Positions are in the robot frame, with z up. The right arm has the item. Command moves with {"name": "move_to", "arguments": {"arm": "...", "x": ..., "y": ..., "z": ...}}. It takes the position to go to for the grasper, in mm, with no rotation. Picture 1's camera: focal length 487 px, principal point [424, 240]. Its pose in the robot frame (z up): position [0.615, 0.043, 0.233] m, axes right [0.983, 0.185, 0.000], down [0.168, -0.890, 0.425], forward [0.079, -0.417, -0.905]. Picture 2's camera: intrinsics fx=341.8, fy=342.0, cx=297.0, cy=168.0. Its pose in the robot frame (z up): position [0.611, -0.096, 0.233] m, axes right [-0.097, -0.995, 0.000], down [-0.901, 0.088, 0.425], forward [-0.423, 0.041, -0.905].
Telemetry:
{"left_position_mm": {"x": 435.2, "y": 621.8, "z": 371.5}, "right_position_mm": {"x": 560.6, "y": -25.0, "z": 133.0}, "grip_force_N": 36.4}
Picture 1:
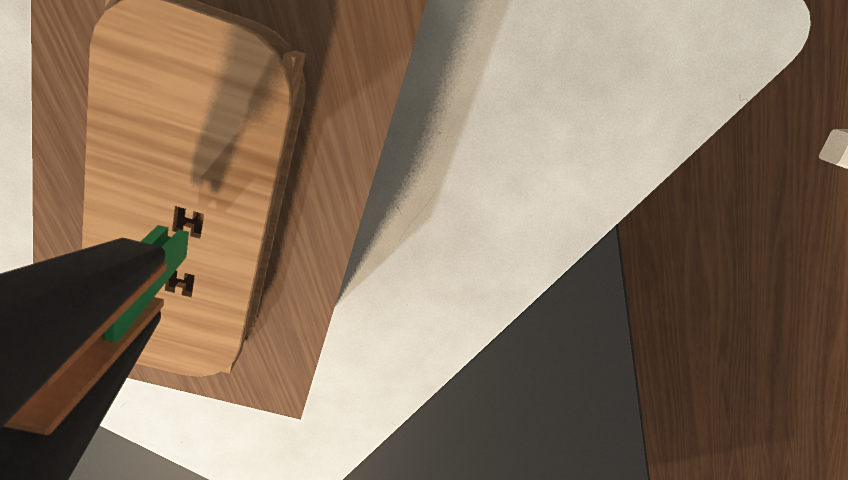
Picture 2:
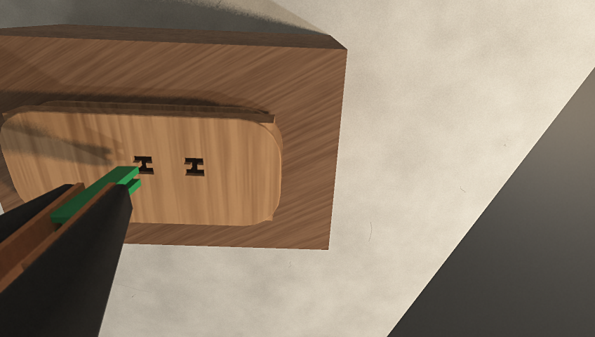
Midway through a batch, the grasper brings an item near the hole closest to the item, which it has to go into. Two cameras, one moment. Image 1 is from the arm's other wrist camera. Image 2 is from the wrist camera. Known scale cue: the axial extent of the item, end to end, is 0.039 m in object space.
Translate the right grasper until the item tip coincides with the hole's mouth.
{"name": "move_to", "arguments": {"arm": "right", "x": 559.6, "y": -24.8, "z": 121.5}}
